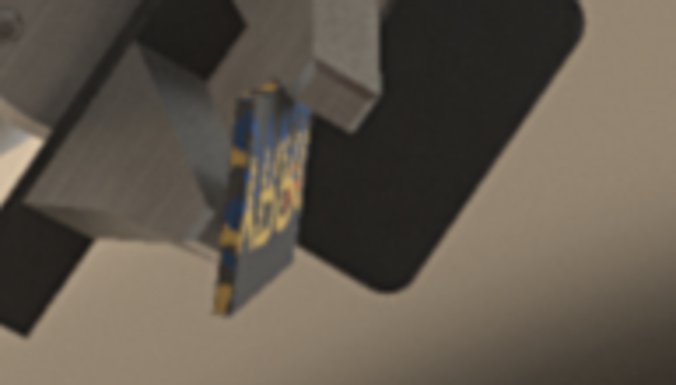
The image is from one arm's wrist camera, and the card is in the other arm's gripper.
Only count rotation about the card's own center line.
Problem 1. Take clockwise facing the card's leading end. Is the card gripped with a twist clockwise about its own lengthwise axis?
no

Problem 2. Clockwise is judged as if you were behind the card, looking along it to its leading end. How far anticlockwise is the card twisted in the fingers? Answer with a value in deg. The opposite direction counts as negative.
-29

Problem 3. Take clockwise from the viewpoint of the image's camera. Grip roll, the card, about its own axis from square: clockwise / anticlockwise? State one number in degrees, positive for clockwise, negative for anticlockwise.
-29

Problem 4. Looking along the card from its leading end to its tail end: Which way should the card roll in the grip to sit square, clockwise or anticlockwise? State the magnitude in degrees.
clockwise, 29°
